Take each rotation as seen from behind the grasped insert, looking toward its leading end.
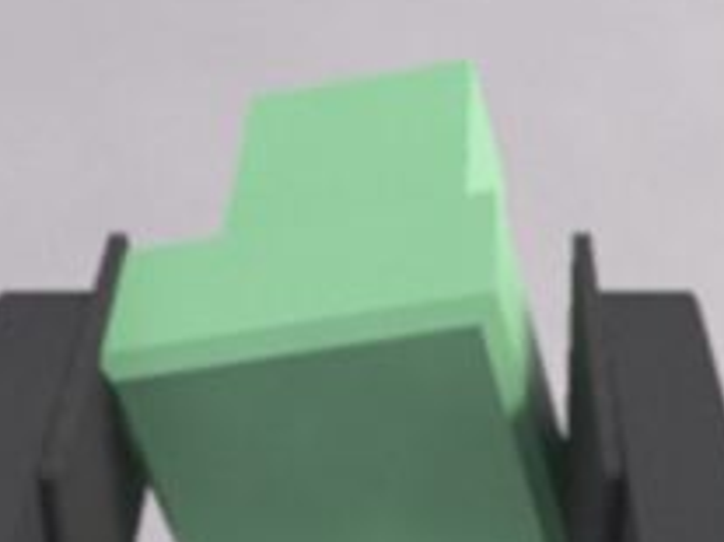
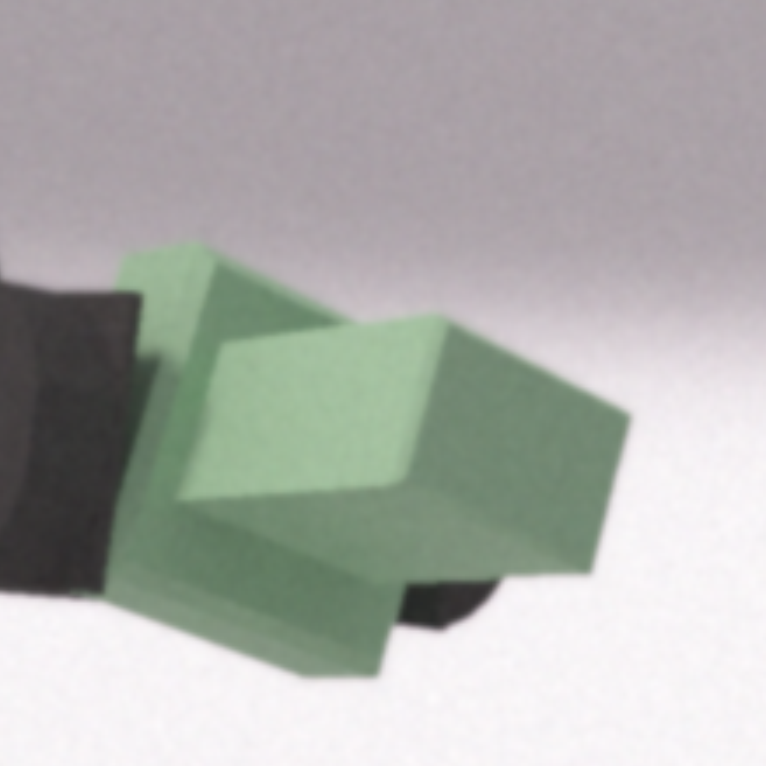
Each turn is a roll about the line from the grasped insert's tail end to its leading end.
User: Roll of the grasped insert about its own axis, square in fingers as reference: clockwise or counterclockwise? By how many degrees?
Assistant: 13° counterclockwise
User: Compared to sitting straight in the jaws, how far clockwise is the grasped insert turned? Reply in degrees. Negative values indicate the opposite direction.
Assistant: -13
